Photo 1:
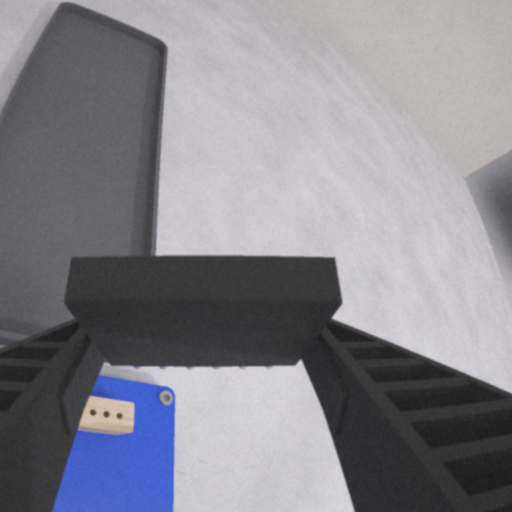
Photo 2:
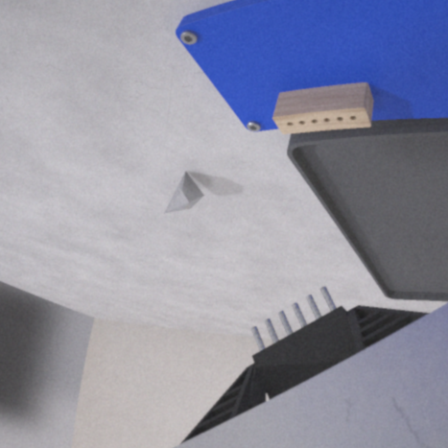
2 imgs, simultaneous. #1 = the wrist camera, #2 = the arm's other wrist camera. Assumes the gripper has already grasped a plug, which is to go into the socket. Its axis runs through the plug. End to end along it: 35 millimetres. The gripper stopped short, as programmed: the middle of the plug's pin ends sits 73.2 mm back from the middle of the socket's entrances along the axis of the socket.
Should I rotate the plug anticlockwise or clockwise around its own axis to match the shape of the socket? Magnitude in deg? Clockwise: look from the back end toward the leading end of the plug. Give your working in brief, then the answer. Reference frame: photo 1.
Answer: Across its leading end, its midline runs from (134, 364) to (272, 364)
Matched to the socket, that would run from (134, 363) to (272, 364)
So it's rolled about 0°
Final answer: 0°
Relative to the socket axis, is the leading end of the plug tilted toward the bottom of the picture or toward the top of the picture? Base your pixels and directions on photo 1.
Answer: down
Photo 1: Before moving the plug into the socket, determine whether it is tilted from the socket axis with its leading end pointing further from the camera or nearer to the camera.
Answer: further
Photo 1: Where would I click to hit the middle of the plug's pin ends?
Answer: (203, 364)
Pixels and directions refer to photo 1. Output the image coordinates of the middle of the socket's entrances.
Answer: (86, 411)
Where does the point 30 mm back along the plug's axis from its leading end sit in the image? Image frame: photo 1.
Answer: (203, 297)
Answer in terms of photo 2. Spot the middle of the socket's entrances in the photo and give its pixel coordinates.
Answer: (321, 121)
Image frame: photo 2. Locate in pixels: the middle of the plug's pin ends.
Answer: (287, 308)
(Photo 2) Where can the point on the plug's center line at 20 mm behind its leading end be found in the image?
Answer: (313, 365)
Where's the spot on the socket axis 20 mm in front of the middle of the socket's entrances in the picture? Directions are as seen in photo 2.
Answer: (313, 163)
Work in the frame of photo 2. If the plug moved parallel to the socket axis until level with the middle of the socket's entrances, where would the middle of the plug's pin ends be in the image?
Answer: (321, 121)
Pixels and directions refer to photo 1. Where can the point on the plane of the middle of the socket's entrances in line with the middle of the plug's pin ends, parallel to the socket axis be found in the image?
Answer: (86, 411)
